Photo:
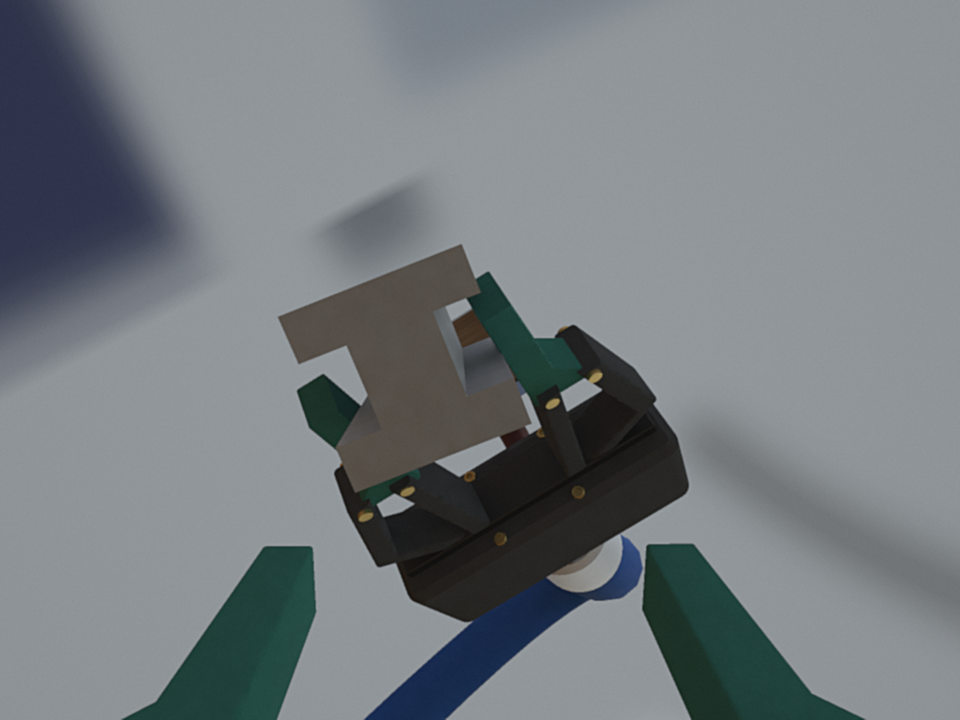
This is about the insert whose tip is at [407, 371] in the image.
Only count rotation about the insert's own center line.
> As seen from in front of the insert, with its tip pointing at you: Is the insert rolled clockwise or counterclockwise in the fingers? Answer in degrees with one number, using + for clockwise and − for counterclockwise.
10
